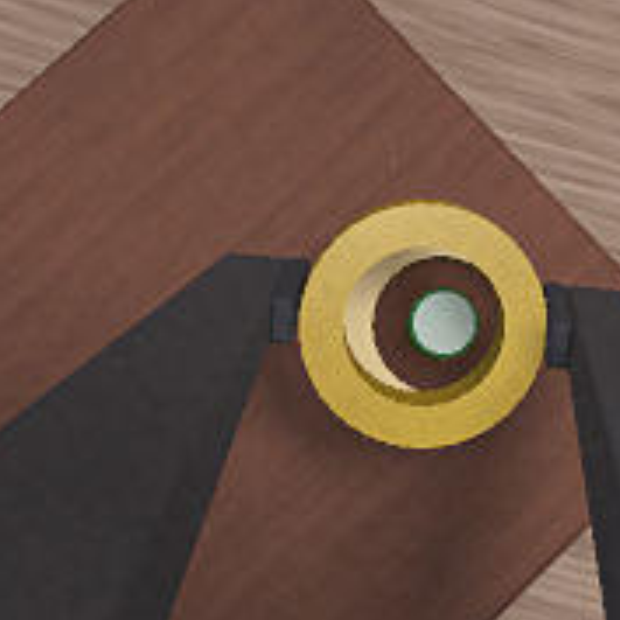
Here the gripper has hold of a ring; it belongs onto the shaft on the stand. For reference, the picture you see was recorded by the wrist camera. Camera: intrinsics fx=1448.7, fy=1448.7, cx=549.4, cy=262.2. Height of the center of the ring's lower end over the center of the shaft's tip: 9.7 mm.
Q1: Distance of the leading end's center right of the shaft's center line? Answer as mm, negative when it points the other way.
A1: -3

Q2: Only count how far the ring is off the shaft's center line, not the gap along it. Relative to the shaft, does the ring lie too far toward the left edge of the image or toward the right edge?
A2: It lies too far toward the left edge.

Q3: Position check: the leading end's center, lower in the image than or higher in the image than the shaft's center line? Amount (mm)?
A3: 0 mm

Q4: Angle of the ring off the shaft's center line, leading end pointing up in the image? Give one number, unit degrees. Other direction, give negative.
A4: 11

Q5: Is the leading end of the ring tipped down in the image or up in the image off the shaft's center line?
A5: Up
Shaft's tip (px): (444, 322)
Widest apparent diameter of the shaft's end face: 62 px
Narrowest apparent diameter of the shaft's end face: 61 px
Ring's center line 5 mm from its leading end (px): (423, 322)
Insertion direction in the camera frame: [-0.11, 0.07, 0.99]
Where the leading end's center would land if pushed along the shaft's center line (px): (419, 318)
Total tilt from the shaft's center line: 11°
